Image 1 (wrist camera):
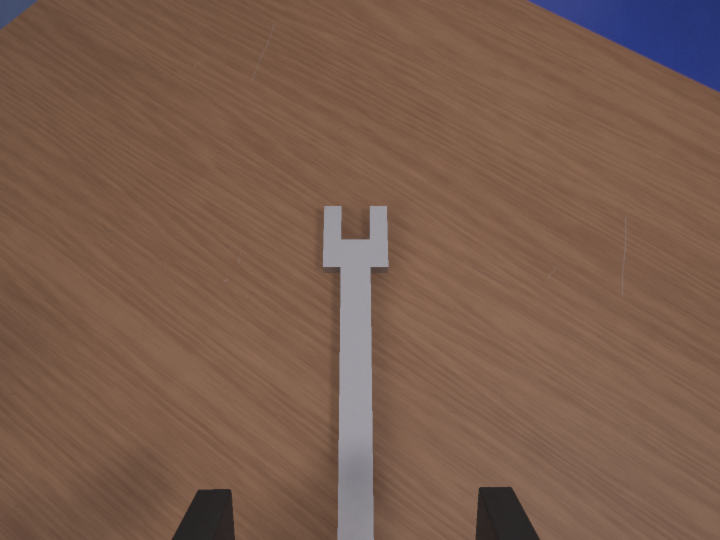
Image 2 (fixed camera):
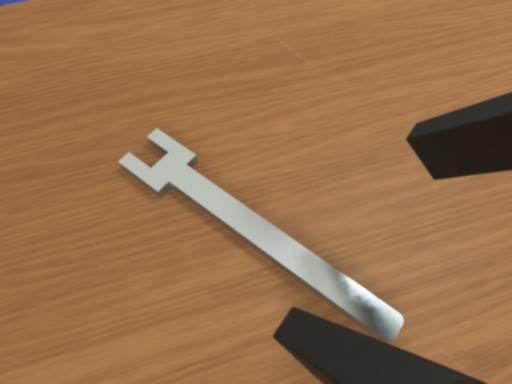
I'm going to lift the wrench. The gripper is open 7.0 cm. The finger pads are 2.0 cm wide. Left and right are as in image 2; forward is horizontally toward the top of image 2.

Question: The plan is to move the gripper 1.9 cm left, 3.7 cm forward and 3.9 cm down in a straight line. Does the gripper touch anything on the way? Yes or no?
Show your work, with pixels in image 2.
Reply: Path of the gripper's tip: (374, 233) to (293, 190)
Height above the table: 7.4 cm to 3.5 cm
Nothing is in the way.
Answer: No
